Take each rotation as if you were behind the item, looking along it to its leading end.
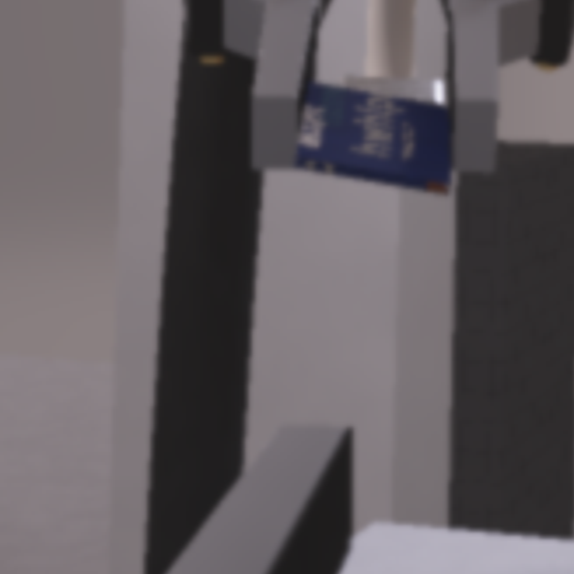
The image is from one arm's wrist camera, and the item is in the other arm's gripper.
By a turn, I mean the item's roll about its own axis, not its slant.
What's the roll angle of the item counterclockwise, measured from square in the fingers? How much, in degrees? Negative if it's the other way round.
+10

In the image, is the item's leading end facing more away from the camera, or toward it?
Toward
